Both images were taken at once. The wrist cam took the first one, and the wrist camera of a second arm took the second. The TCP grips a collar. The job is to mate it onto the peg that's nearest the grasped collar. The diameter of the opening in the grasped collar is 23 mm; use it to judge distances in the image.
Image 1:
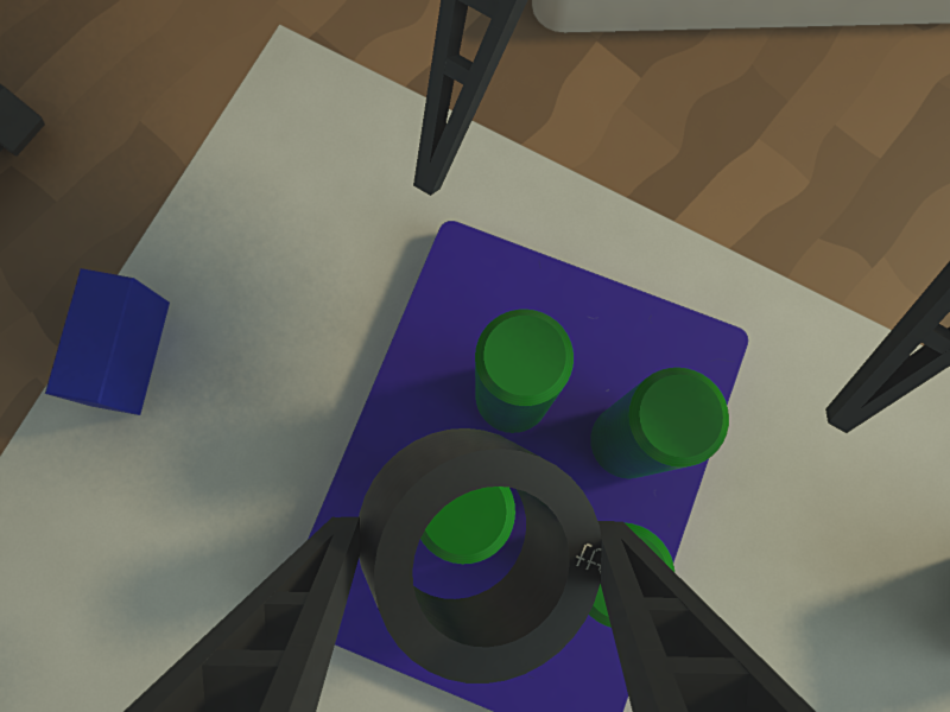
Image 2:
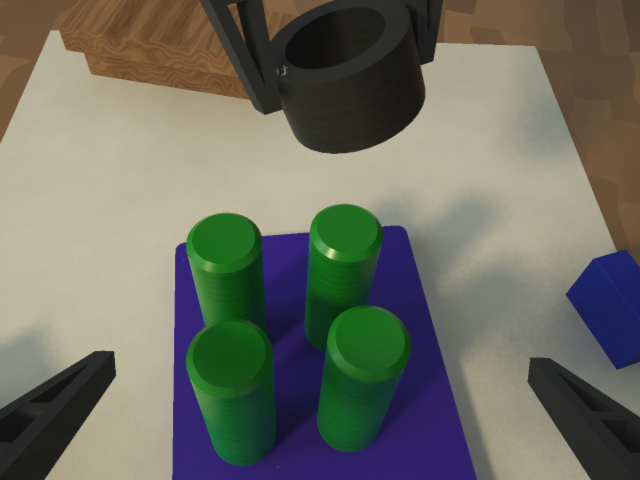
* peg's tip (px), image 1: [463, 511]
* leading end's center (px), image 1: [459, 529]
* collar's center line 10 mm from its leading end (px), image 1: [475, 547]
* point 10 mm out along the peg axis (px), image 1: [463, 511]
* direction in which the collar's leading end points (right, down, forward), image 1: [-0.26, -0.07, 0.96]
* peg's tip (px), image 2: [347, 227]
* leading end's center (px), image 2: [357, 106]
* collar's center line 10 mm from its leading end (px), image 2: [345, 72]
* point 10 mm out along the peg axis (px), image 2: [350, 207]
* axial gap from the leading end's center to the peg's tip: 45.0 mm
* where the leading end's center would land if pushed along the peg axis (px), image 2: [342, 220]
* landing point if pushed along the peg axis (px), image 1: [463, 525]
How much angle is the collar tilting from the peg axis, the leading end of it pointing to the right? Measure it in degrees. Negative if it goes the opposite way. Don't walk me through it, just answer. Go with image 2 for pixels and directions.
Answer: 21.3
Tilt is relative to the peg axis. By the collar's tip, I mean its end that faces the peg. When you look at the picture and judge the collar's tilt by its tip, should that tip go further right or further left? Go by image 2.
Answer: The tip should go further left.
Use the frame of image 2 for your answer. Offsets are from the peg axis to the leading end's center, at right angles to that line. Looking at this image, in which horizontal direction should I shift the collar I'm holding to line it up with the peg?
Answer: To the right.
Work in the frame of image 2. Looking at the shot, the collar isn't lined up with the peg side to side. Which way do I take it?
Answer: Right
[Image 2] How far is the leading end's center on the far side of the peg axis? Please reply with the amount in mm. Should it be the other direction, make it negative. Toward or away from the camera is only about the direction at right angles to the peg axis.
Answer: 2.4
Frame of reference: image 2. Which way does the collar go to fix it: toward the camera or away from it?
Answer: Toward the camera, 2.4 mm.
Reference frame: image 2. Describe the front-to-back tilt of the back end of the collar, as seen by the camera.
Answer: Leaning away from the camera
